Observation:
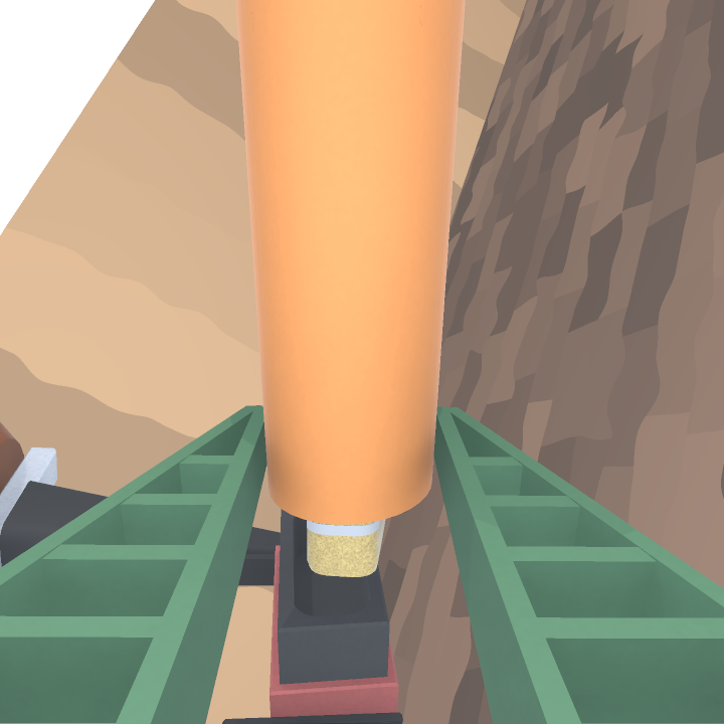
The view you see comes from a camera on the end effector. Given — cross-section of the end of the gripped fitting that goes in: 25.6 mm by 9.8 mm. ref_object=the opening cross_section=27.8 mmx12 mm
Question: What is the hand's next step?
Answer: Swing the gripped fitting's back end 12 degrees toward the viewer, pivoting on its tip. Twist it 12 degrees anticlockwise, as seen from its back end. Shift the gripped fitting 3.8 mm to the left and 7.0 mm away from the viewer. Then slide it straight in.
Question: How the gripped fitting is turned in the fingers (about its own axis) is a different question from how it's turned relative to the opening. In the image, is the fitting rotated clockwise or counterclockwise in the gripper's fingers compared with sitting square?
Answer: clockwise
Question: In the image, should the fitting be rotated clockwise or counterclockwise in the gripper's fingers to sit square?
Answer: counterclockwise
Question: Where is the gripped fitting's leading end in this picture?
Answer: (351, 536)
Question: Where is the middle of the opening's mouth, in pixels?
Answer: (328, 555)
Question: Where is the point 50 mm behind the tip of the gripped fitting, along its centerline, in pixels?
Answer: (352, 199)
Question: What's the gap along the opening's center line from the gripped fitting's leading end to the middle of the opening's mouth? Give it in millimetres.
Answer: 9.0 mm
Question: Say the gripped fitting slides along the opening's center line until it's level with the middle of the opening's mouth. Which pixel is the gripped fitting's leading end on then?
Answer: (351, 583)
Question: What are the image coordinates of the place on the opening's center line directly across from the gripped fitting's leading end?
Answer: (327, 510)
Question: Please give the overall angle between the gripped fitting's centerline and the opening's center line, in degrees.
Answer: 12 degrees
